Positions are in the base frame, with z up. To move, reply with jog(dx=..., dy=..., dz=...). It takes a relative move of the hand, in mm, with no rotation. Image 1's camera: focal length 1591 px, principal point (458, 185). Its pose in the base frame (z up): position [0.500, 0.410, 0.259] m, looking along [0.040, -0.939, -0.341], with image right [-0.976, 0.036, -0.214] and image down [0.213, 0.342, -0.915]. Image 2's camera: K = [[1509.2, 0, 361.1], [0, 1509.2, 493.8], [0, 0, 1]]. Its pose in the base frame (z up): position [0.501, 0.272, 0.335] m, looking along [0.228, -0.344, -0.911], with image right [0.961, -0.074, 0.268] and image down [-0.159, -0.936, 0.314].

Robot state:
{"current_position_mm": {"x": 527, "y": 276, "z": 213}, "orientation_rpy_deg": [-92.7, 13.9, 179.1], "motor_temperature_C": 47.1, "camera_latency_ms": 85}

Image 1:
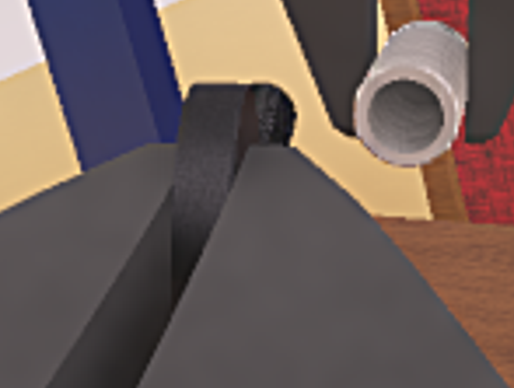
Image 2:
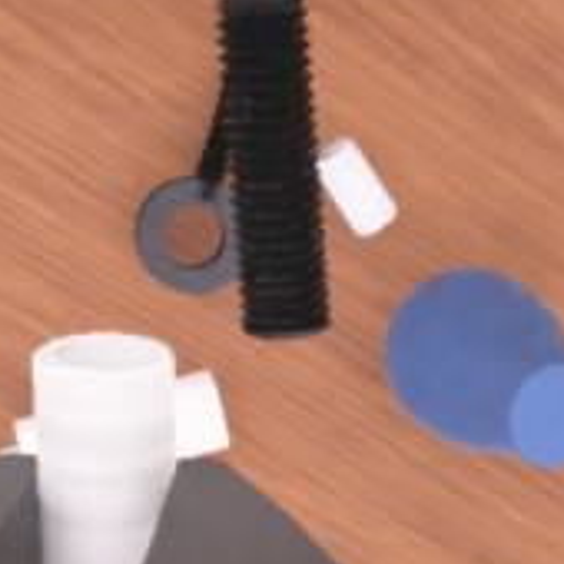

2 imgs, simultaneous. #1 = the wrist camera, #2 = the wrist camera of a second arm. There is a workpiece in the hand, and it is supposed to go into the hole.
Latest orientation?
[-92.7, 13.9, 179.1]
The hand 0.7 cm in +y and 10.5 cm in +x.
jog(dx=105, dy=7, dz=0)
